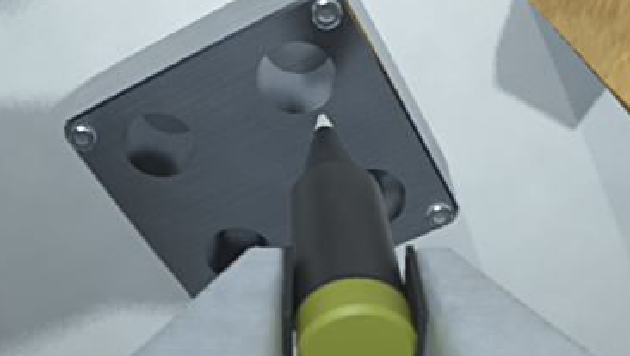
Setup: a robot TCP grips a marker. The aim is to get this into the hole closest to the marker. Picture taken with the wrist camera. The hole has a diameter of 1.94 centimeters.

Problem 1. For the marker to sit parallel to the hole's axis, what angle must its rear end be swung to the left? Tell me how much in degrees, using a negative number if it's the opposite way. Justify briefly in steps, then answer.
Leading end at [322, 117]
50 mm back along its center line: [338, 228]
If it were straight, that would be at [325, 244]
The difference has a component of 13.0 px to the right
At about 5.26 px/mm, that's 13.0 / 5.26 = 2.5 mm
Its rear end leans asin(2.5 / 50) = 3° that way, so its leading end points to the left
Final answer: +3
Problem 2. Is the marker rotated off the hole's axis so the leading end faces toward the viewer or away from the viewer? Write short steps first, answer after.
If it were straight, the marker would be seen about 29° from end-on
It's seen about 25° from end-on
Its rear end leans 29 - 25 = 4° toward the viewer, so its leading end points away from the viewer
Final answer: Away
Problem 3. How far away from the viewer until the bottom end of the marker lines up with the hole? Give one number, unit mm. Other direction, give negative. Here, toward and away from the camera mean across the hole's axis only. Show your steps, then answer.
Leading end at [322, 117], hole at [296, 78]
Gap along the axis ≈ 4.4 mm
Pushed straight in, it lands at [322, 109]
Its miss has a component of 30.7 px away from the viewer
Scale that way ≈ 3.62 px/mm
Offset = 30.7 / 3.62 = 8.5 mm
Final answer: -8.5
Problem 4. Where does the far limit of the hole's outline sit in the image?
[297, 113]
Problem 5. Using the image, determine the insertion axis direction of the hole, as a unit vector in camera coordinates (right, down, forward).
[0.00, -0.50, 0.87]
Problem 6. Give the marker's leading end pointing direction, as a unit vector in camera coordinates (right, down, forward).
[-0.05, -0.43, 0.90]
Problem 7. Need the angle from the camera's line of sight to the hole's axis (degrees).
26°
